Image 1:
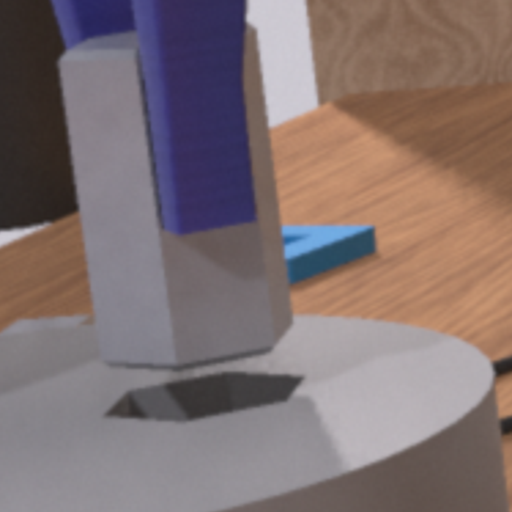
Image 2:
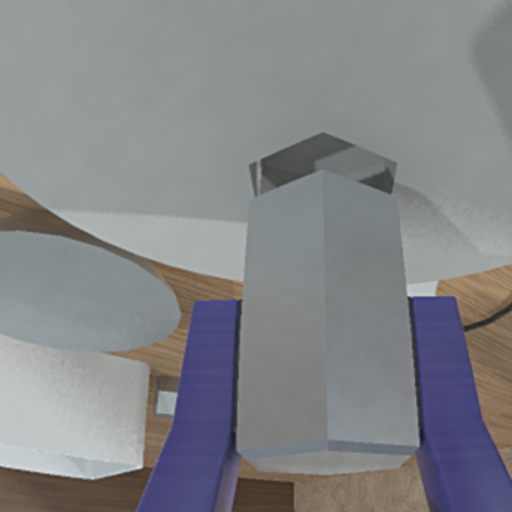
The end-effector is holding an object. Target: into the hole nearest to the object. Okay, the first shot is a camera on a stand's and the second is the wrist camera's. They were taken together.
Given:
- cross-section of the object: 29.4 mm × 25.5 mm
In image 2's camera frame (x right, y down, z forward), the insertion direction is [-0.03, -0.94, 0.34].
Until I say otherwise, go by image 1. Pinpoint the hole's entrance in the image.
(205, 395)

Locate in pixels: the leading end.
(199, 349)

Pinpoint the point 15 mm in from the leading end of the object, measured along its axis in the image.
(185, 247)

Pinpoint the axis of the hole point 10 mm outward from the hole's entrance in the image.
(196, 328)

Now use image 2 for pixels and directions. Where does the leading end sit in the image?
(323, 216)

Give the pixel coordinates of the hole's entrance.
(323, 189)

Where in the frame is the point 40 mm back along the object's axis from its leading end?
(327, 431)

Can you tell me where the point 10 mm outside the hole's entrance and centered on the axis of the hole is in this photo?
(323, 230)

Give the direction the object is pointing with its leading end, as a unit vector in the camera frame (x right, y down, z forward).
[-0.03, -0.94, 0.34]

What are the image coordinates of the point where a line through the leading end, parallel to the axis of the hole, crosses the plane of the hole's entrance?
(323, 189)

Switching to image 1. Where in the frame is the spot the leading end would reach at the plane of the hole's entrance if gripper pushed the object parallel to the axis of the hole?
(205, 395)

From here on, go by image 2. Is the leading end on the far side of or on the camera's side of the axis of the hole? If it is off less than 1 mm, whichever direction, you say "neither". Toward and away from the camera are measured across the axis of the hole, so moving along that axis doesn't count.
neither

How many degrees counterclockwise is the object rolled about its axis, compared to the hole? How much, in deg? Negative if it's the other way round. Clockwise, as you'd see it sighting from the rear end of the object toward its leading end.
0.2

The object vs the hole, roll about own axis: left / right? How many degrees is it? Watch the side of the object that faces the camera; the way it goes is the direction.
Left, 0.2 deg

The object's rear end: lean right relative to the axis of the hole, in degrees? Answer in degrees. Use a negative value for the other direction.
0.0

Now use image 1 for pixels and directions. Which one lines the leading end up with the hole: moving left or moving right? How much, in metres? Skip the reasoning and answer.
0.000 m

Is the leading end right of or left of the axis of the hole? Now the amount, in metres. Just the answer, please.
0.000 m
